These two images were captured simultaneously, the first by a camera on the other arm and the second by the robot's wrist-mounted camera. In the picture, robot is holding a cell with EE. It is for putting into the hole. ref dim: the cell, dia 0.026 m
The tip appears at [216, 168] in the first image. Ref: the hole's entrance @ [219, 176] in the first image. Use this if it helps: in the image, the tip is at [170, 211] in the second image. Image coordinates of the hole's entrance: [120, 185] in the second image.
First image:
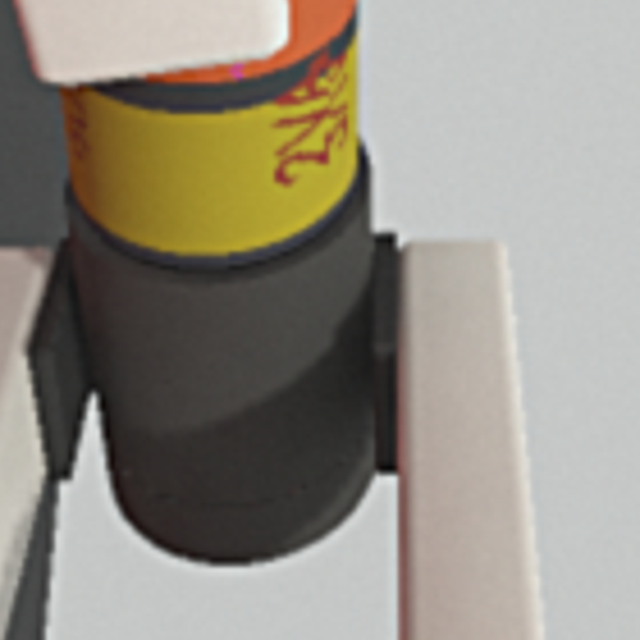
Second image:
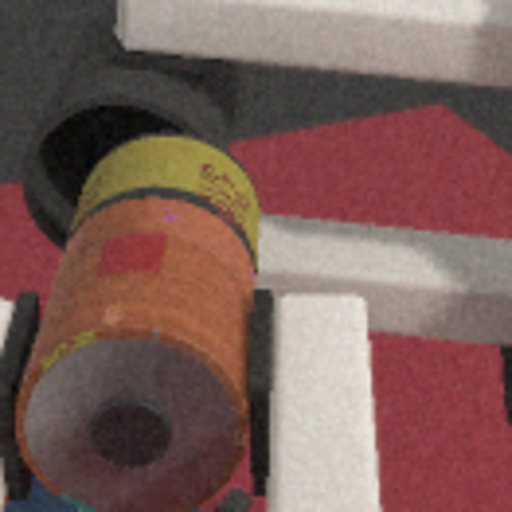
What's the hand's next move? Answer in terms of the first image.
Swing the cell's rear end 2° away from the camera, pivoting on its tip. Shift the cell 0.0086 m away from the camera. Then push it straight in.
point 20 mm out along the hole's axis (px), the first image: [204, 9]
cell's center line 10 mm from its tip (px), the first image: [211, 82]
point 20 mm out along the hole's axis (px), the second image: [98, 257]
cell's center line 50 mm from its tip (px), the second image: [131, 429]
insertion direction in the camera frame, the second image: [0.02, -0.38, 0.93]
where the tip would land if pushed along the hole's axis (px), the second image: [177, 183]
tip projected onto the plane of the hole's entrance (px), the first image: [222, 235]
